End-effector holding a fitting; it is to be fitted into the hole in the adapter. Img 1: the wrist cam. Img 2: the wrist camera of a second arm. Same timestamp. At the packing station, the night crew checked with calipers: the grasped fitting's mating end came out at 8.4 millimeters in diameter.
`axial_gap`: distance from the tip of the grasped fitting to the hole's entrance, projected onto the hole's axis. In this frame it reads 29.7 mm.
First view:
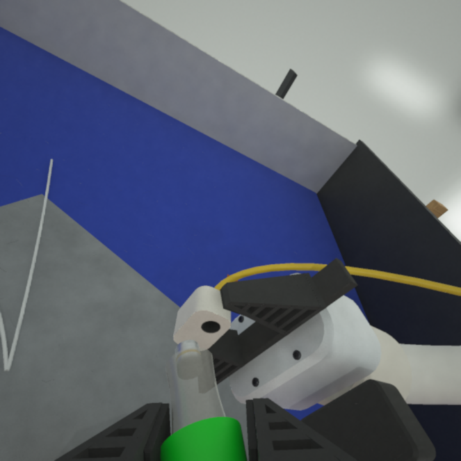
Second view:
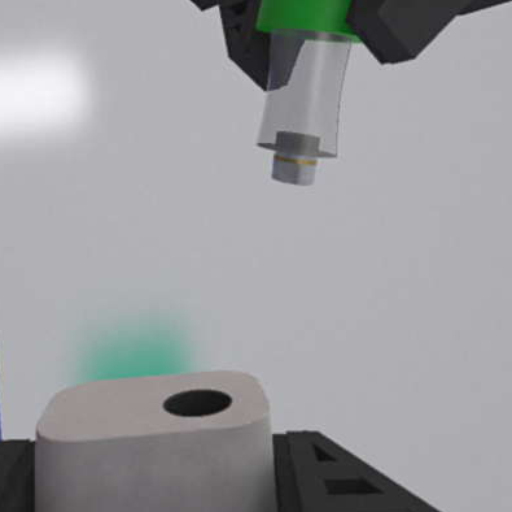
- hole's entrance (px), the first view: [210, 327]
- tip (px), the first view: [186, 347]
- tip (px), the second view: [292, 180]
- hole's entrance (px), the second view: [197, 402]
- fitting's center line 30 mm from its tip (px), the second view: [312, 26]
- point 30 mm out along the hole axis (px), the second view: [188, 185]
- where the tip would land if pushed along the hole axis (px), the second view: [305, 347]
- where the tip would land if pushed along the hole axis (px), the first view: [195, 285]
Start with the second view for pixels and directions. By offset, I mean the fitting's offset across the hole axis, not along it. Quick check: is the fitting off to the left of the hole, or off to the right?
It's off to the right.
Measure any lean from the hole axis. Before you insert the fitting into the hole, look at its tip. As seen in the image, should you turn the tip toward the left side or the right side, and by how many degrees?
The right side, 11 degrees
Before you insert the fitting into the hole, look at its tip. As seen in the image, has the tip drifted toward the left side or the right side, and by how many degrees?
The left side, 11 degrees
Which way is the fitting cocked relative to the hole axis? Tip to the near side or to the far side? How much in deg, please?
far side, 10°
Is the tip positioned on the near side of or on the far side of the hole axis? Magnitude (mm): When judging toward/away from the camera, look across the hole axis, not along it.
far side, 23.7 mm
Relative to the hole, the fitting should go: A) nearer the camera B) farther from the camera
A
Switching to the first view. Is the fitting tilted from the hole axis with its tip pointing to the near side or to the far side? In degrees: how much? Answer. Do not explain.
far side, 3°
